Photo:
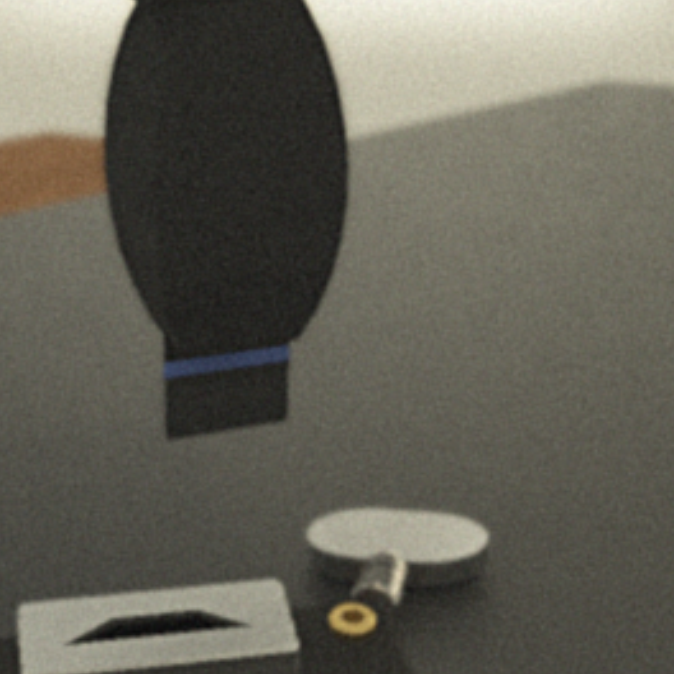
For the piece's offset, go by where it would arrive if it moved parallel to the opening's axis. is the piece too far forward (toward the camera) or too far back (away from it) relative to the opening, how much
too far back, 11.4 mm
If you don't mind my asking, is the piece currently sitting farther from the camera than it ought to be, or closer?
farther
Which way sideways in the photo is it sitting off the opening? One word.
right
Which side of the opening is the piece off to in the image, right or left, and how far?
Right, 7.6 mm
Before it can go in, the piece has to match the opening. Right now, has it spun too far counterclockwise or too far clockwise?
counterclockwise
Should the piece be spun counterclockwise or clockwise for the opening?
Clockwise
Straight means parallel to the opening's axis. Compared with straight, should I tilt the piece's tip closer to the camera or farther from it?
Farther from the camera.
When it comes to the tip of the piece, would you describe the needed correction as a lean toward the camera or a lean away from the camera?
Away
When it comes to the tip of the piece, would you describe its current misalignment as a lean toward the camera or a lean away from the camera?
Toward
